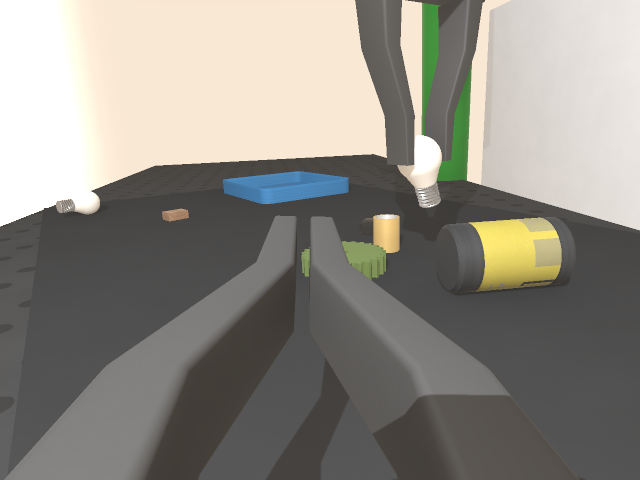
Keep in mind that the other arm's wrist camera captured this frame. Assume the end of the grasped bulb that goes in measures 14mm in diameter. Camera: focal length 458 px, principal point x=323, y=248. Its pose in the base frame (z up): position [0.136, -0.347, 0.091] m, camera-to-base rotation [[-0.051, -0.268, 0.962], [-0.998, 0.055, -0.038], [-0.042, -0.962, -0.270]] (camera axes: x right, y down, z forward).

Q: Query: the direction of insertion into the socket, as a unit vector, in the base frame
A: [0.00, 0.00, -1.00]
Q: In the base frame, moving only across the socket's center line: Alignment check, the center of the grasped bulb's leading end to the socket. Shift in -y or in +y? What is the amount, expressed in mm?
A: 21.7 mm +y
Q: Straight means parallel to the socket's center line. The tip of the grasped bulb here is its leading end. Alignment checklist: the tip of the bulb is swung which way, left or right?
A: right
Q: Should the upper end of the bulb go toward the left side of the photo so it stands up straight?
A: No
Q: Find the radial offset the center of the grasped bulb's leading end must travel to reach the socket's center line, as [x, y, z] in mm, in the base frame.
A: [32.3, 21.7, 0.0]
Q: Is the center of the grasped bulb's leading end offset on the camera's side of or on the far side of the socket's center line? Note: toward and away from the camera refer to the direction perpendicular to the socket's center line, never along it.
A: camera's side
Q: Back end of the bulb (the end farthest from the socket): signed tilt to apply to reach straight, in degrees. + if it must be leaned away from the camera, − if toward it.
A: 16°
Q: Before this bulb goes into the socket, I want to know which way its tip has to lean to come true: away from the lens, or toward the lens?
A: Toward the lens
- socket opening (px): x=386, y=216
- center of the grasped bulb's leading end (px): x=430, y=202
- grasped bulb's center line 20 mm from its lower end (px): x=422, y=173
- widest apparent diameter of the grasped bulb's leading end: 22 px
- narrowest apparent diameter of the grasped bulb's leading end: 9 px
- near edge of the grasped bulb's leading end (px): x=431, y=207
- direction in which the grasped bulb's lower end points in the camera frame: [0.33, 0.83, 0.46]
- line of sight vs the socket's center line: 78 degrees
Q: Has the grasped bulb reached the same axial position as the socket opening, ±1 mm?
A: no
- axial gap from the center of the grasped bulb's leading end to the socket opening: 14.6 mm
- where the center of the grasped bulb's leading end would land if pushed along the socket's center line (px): x=429, y=225
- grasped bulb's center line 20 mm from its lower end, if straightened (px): x=430, y=170
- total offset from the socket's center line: 39.0 mm
